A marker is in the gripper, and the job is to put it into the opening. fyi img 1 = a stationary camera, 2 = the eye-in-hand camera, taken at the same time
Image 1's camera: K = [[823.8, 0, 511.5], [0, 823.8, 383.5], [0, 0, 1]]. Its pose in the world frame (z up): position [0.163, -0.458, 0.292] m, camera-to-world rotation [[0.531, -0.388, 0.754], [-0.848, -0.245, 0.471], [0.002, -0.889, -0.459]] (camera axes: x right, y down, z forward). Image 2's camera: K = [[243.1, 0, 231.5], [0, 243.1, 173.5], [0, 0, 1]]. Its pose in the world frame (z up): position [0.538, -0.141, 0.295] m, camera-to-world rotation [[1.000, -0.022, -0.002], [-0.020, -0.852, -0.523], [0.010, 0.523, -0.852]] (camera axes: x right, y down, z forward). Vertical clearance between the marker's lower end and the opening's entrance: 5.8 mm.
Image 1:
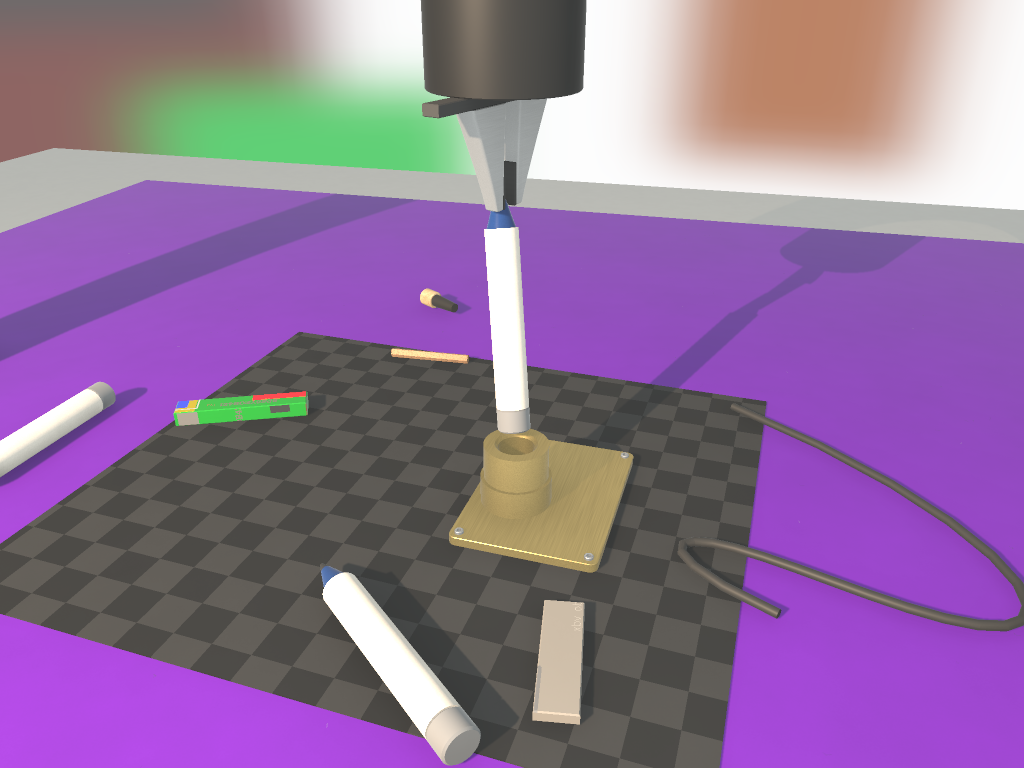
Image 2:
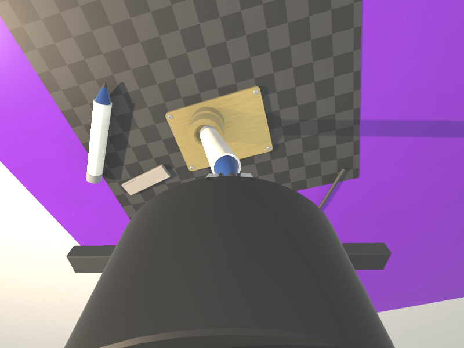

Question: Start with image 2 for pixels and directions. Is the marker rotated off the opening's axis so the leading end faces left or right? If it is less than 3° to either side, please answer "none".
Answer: left

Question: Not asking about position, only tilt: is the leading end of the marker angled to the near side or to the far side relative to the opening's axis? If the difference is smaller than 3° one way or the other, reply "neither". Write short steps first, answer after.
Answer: Leading end at (208, 134)
50 mm back along its center line: (214, 144)
If it were straight, that would be at (204, 155)
The difference has a component of 11.7 px to the near side
At about 1.01 px/mm, that's 11.7 / 1.01 = 11.6 mm
Its tail end leans asin(11.6 / 50) = 13° that way, so its leading end points to the far side
Answer: far side

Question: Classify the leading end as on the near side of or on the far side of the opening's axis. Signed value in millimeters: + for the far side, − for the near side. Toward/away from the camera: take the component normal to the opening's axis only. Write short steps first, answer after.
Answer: Image 2: leading end at (208, 134), opening at (205, 135)
Image 1: leading end at (514, 429), opening at (516, 443)
Let g be the gap along the axis, d the offset away from image 2's camera, and s the offset to the right in image 2
s ≈ 3.0 mm
In image 2 it looks -2.3 mm out along the axis: 0.39 g + 0.92 d - 0.01 s = -2.3
In image 1 it looks 7.9 mm out along the axis: 0.85 g - 0.38 d + 0.36 s = 7.9
Solving: g = 5.8 mm, d = -4.9 mm
Answer: -4.9
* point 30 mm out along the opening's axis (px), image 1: (516, 397)
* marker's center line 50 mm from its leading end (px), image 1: (508, 345)
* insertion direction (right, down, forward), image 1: [0.00, 0.89, 0.46]
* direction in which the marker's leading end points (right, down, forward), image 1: [0.06, 0.98, 0.21]
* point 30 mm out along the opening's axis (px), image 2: (202, 147)
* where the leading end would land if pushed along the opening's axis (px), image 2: (208, 132)
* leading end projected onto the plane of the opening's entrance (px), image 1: (514, 438)
